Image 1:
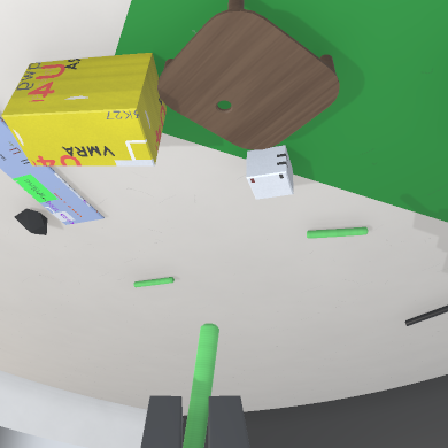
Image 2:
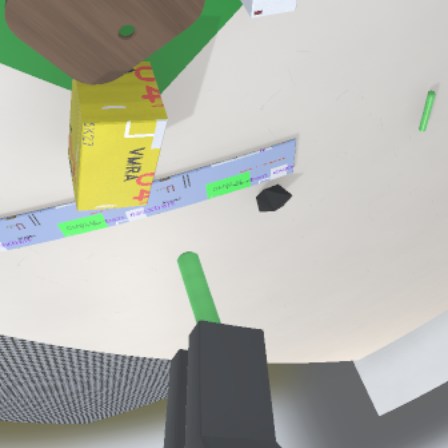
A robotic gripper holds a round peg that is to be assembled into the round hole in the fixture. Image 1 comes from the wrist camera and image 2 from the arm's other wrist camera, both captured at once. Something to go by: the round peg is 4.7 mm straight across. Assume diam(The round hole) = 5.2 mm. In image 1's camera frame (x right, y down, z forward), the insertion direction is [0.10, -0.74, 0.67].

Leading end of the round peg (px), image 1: (210, 325)
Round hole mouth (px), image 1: (224, 106)
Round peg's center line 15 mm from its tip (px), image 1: (202, 383)
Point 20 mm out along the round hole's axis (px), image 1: (221, 149)
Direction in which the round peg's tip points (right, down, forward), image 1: [0.13, -0.74, 0.65]
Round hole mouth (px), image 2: (127, 32)
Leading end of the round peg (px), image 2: (186, 254)
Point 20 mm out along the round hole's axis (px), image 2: (139, 74)
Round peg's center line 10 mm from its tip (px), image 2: (199, 296)
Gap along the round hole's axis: 79.2 mm
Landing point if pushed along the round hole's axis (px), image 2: (120, 28)
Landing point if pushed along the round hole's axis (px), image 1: (228, 101)

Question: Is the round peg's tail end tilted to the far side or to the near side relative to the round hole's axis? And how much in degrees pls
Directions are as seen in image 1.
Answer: 0.8 deg to the far side

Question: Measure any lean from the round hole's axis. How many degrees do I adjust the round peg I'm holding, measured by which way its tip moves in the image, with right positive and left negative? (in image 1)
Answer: -2.0°

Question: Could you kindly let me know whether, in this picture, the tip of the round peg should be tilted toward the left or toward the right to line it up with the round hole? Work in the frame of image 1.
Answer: The tip should be tilted toward the left.

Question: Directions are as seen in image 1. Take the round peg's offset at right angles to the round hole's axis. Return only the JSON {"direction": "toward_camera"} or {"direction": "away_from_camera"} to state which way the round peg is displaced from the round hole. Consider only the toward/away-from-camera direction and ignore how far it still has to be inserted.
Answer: {"direction": "toward_camera"}

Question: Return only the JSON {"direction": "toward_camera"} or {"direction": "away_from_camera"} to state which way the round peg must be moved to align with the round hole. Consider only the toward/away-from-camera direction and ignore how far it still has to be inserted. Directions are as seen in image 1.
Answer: {"direction": "away_from_camera"}

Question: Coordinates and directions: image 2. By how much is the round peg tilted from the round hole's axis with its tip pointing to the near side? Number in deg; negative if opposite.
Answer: 2.2

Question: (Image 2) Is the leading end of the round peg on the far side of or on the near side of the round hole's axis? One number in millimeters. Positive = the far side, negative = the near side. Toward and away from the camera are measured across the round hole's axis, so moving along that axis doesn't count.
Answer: -2.2

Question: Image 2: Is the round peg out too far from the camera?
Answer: No
